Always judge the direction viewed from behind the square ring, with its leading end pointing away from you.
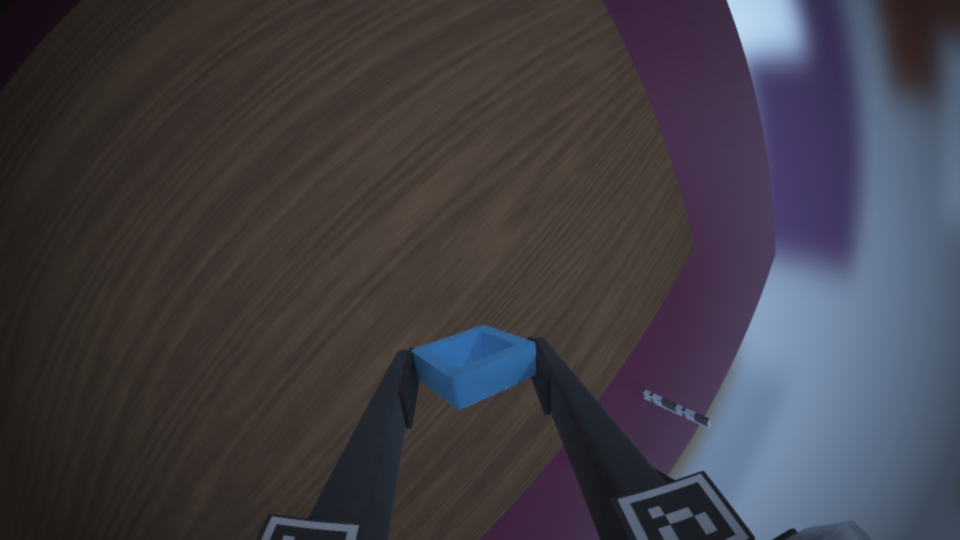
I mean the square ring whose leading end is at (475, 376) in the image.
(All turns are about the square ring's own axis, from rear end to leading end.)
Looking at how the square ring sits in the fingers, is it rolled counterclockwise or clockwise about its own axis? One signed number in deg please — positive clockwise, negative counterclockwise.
-29.2
